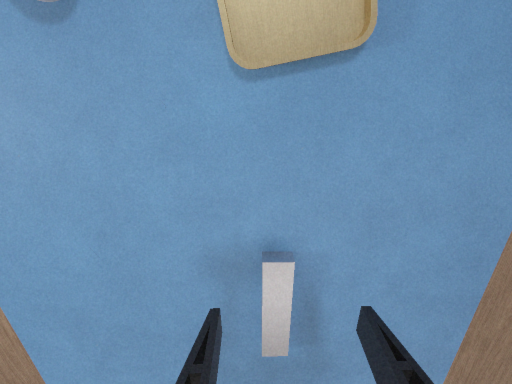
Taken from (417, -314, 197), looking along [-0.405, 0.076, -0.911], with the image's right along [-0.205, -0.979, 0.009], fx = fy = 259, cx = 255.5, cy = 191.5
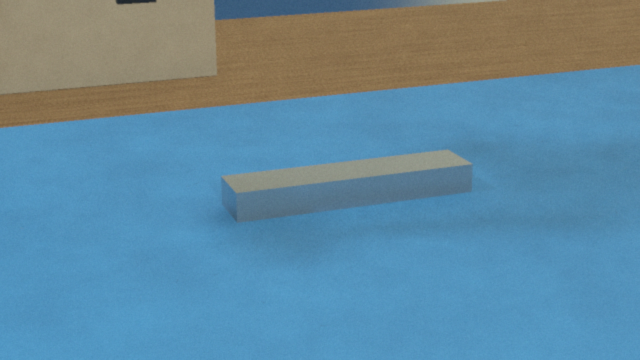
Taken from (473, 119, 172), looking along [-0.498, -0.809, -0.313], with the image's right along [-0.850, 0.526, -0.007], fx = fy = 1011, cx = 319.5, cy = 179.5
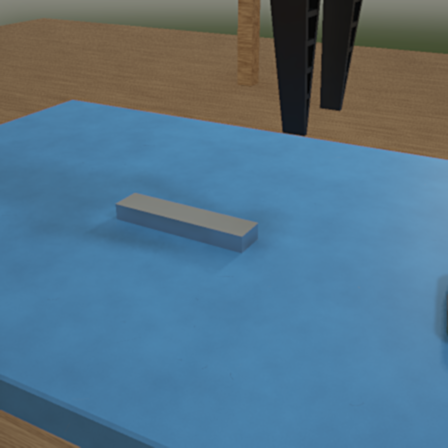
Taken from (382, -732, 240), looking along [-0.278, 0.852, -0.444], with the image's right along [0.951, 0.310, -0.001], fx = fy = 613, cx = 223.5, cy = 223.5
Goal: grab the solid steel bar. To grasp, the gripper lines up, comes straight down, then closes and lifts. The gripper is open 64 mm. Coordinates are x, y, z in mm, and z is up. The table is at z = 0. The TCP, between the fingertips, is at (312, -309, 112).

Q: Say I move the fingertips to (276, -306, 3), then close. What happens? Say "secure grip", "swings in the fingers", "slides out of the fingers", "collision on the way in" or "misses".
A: misses
